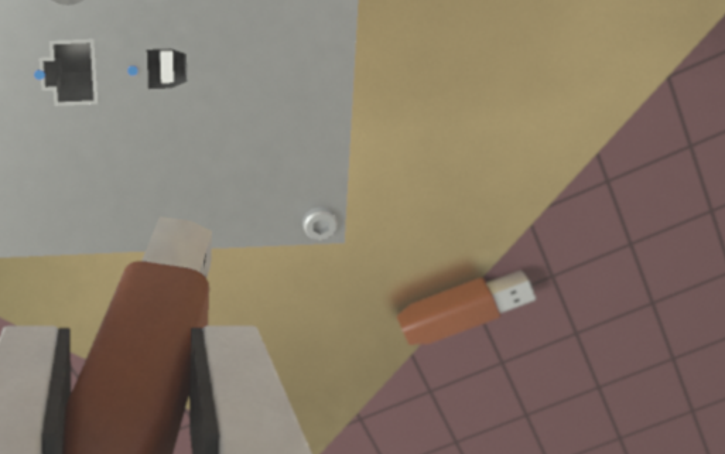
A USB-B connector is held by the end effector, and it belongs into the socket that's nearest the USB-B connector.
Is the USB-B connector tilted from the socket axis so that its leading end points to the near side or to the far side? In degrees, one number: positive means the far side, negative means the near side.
-1

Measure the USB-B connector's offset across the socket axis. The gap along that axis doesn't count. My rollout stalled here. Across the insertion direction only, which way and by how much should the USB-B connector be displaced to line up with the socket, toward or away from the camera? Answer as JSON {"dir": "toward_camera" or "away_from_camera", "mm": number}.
{"dir": "toward_camera", "mm": 3.0}

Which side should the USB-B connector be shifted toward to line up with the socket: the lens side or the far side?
the lens side

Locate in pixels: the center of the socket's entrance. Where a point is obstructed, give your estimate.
[167, 68]

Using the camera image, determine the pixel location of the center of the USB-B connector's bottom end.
[185, 243]

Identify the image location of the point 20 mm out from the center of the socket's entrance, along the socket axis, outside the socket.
[172, 113]

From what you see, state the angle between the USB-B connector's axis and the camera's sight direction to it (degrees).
37

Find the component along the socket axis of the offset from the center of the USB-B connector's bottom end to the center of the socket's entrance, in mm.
55.8

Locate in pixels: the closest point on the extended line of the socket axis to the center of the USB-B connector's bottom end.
[185, 224]

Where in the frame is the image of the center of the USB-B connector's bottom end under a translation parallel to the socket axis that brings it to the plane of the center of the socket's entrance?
[167, 83]
